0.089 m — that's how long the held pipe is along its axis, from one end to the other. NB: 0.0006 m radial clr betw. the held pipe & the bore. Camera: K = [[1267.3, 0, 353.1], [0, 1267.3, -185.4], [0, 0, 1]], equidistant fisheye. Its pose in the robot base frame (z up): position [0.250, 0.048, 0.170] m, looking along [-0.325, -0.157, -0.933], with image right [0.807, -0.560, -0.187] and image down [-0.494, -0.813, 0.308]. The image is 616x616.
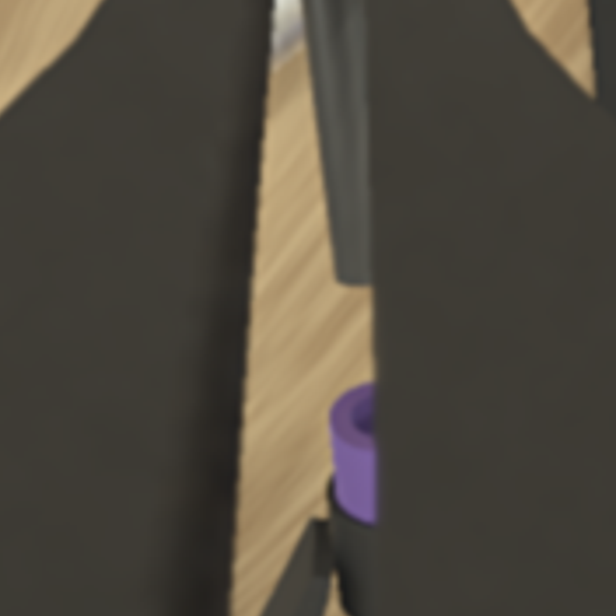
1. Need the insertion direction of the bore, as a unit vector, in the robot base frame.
[-0.50, -0.86, 0.08]
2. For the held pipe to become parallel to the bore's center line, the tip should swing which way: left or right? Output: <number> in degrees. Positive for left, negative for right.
2
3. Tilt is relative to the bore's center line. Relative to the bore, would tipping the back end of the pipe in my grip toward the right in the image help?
Yes
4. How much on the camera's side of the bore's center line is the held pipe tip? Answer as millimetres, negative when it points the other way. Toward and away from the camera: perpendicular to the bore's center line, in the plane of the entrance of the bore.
2.8
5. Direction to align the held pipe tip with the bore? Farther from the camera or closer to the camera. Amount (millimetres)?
2.8 mm farther
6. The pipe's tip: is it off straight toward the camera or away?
Toward, by 11°.
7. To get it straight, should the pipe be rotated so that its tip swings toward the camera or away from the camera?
Away from the camera
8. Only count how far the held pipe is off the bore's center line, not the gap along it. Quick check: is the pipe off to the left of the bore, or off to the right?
It's off to the left.
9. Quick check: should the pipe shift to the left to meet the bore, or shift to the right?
It should shift to the right.
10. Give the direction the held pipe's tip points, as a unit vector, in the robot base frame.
[-0.41, -0.87, 0.26]
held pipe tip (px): (369, 273)
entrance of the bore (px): (387, 414)
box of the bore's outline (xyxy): [350, 391, 424, 438]
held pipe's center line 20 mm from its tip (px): (350, 115)
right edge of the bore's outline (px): (425, 411)
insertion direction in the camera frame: [0.07, 0.97, 0.22]
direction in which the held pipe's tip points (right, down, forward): [0.11, 0.99, 0.03]
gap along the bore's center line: 24.8 mm
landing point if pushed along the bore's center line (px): (381, 428)
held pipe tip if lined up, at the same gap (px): (376, 260)
